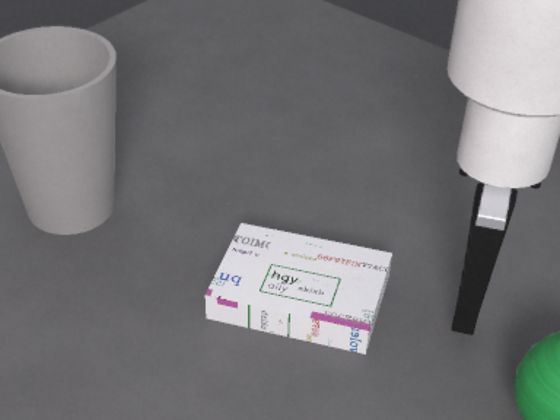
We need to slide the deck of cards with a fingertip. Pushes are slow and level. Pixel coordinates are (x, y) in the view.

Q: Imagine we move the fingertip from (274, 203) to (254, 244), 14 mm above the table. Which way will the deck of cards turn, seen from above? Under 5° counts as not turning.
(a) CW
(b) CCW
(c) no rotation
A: b
